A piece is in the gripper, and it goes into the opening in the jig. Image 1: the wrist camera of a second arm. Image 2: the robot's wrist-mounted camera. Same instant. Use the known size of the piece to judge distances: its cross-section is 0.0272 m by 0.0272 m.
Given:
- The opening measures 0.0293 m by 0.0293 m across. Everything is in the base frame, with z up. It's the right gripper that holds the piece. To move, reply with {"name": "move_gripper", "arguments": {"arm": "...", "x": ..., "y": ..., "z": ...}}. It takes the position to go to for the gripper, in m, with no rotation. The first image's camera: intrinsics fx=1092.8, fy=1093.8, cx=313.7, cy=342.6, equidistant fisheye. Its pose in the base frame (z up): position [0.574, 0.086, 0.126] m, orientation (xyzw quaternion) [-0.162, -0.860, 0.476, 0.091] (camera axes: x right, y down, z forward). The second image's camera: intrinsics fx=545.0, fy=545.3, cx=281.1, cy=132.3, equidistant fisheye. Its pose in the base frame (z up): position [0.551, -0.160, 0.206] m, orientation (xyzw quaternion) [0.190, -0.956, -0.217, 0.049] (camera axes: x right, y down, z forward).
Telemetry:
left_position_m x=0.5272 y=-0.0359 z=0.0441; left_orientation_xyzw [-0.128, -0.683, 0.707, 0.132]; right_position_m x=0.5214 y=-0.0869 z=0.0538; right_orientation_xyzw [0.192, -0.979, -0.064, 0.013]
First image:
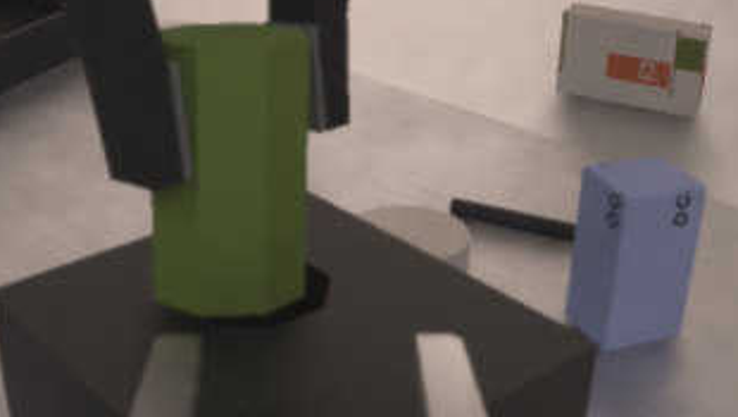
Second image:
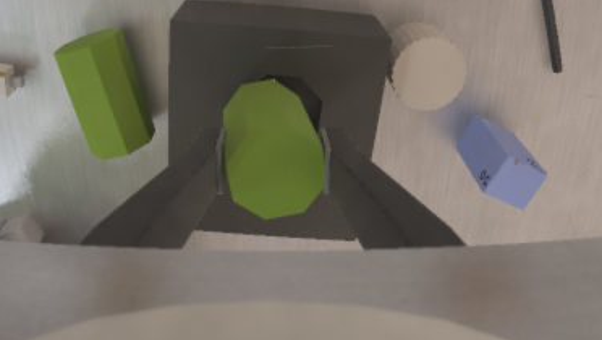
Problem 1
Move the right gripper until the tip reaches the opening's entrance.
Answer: {"name": "move_gripper", "arguments": {"arm": "right", "x": 0.5160, "y": -0.0896, "z": 0.0511}}
